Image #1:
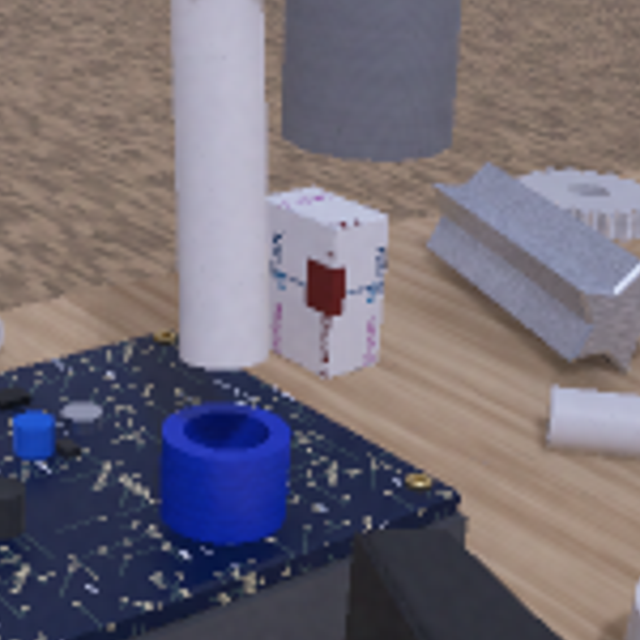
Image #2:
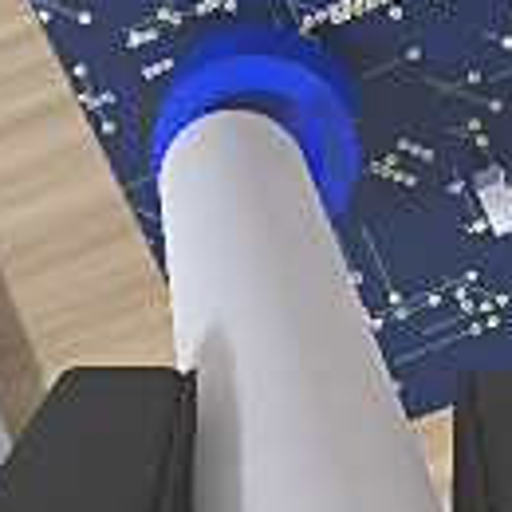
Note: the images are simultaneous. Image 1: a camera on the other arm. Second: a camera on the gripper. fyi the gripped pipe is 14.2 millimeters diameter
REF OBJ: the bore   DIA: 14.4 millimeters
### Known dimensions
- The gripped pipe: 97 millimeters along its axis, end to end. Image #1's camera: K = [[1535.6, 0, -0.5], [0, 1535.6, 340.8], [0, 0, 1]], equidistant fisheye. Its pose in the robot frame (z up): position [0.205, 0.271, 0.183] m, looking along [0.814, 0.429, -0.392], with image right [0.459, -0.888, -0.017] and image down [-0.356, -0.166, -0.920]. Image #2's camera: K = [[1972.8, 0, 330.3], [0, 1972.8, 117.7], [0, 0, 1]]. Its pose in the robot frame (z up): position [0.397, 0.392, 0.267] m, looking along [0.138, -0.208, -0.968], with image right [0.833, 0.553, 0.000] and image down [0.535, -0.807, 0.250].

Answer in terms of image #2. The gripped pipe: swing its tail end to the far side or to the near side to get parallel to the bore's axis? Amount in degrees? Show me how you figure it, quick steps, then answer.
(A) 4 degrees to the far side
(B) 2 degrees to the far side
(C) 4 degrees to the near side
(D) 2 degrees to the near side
If it were straight, the gripped pipe would be seen about 17° from end-on
It's seen about 15° from end-on
Its tail end leans 17 - 15 = 2° to the near side, so its leading end points to the far side
Final answer: B
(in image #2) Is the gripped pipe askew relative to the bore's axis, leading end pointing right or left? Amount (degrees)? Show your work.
Leading end at [233, 181]
50 mm back along its center line: [277, 359]
If it were straight, that would be at [200, 377]
The difference has a component of 73.2 px right
At about 13.97 px/mm, that's 73.2 / 13.97 = 5.2 mm
Its tail end leans asin(5.2 / 50) = 6° that way, so its leading end points left
Final answer: 6 degrees left
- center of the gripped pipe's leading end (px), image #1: [224, 355]
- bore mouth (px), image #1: [226, 430]
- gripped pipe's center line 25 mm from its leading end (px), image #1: [221, 202]
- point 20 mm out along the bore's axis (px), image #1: [231, 318]
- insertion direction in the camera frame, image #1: [0.02, 0.92, 0.39]
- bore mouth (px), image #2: [254, 156]
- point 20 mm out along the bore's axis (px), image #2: [246, 213]
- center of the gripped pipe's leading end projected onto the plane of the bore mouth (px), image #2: [240, 142]
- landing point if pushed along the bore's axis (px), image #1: [220, 435]
